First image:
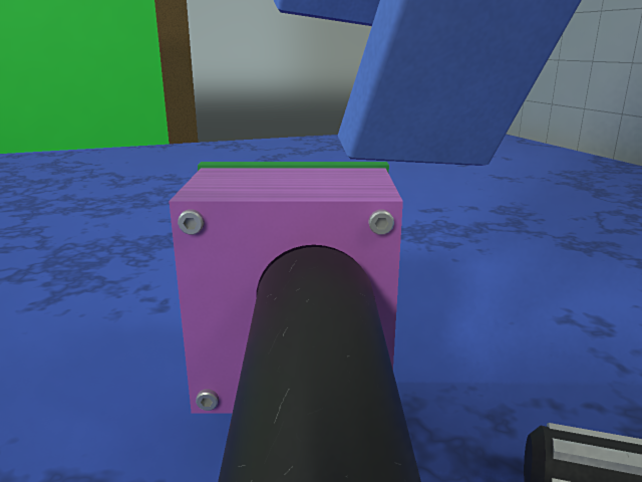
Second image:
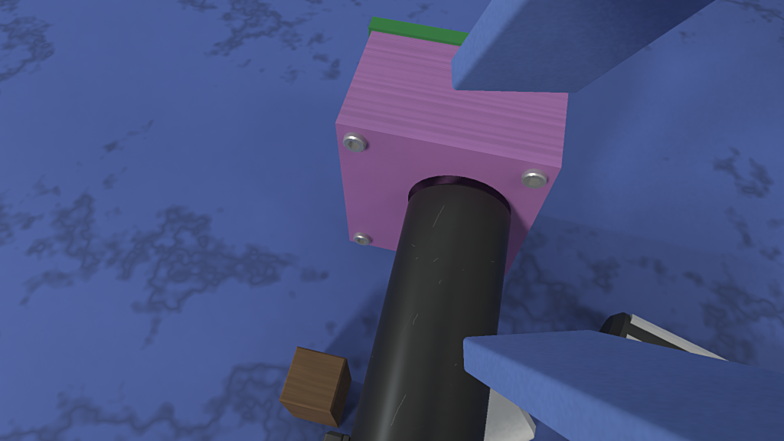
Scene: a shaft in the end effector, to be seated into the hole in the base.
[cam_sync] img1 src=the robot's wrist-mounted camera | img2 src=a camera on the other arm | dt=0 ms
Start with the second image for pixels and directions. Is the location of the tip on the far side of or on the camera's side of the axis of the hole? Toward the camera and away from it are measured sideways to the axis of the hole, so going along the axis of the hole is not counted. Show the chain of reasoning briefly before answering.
The second image: tip at (459, 210), hole at (458, 207)
The first image: tip at (315, 297), hole at (314, 298)
Let g be the gap along the axis, d the offset away from the second image's camera, and s the offset to the right in the second image
s ≈ 0.4 mm
In the second image it looks 0.8 mm out along the axis: 0.84 g + 0.55 d = 0.8
In the first image it looks -0.2 mm out along the axis: 0.45 g + 0.89 d - 0.04 s = -0.2
Solving: g = 1.6 mm, d = -1.0 mm
Final answer: camera's side
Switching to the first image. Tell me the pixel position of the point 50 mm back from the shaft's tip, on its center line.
(317, 420)
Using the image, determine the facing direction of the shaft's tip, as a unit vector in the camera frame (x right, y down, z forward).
[-0.02, -0.36, 0.93]
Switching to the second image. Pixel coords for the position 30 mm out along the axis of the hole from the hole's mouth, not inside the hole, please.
(440, 294)
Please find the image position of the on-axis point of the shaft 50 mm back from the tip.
(429, 368)
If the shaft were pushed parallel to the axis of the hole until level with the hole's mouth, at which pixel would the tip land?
(460, 205)
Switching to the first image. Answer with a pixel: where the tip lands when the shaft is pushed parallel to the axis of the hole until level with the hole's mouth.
(315, 295)
